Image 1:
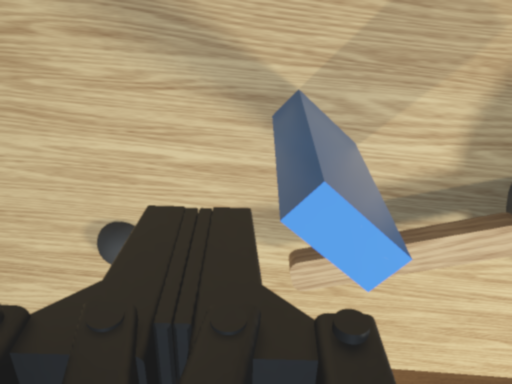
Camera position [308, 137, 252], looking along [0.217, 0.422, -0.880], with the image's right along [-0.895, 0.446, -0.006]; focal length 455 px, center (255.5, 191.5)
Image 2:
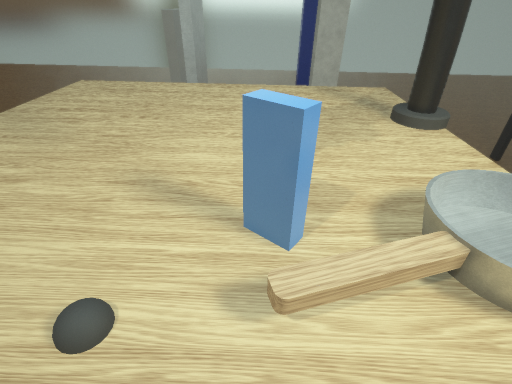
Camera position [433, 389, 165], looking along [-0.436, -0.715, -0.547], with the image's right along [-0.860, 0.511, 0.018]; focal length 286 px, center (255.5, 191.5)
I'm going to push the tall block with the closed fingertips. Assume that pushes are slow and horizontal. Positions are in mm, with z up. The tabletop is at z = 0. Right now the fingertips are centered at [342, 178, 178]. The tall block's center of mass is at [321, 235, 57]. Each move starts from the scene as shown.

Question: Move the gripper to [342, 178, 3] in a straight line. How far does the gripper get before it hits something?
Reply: About 134 mm

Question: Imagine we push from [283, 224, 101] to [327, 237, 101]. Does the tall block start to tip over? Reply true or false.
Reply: true

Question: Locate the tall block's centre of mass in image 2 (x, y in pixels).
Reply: [276, 174]

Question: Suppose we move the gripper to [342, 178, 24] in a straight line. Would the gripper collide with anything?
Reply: Yes.
